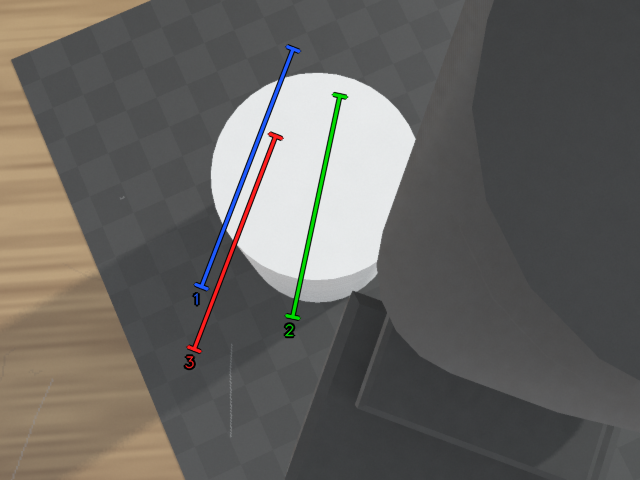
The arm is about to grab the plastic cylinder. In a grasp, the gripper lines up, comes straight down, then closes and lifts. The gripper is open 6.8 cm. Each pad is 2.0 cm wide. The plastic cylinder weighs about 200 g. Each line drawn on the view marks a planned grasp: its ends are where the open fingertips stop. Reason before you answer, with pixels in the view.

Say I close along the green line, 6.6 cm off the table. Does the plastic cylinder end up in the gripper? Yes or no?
Open fingertips: (292, 316) and (339, 95)
Way in: clear.
The fingers overlap it by 2.5 cm from their tips.
Width at the pads: 5.5 cm
Once gripped, the pads press on it head-on.
Weight: about 200 g
Center of mass: (317, 205), 0.1 cm horizontally from the middle of where it's gripped
The pads can hold that.
Answer: Yes
